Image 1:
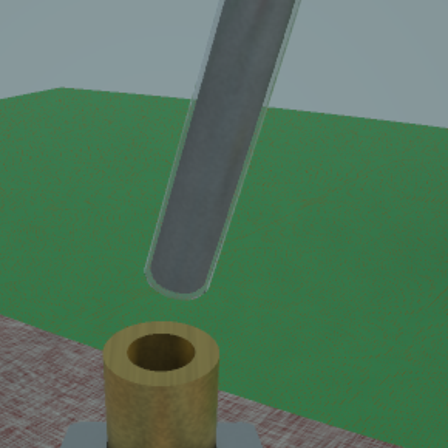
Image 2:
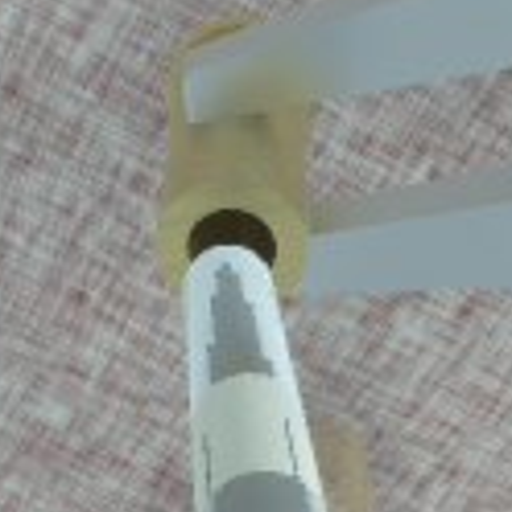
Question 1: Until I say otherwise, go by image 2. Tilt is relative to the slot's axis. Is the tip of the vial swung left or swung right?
It's swung left.
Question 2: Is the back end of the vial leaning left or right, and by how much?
Right, 3°
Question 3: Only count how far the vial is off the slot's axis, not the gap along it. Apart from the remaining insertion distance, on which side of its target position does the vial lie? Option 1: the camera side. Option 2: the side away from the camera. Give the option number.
1
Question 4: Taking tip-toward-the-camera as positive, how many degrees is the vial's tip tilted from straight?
-15 degrees
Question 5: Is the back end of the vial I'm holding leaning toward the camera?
Yes.
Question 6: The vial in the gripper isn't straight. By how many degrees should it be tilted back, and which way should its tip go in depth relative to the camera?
15°, tip toward the camera
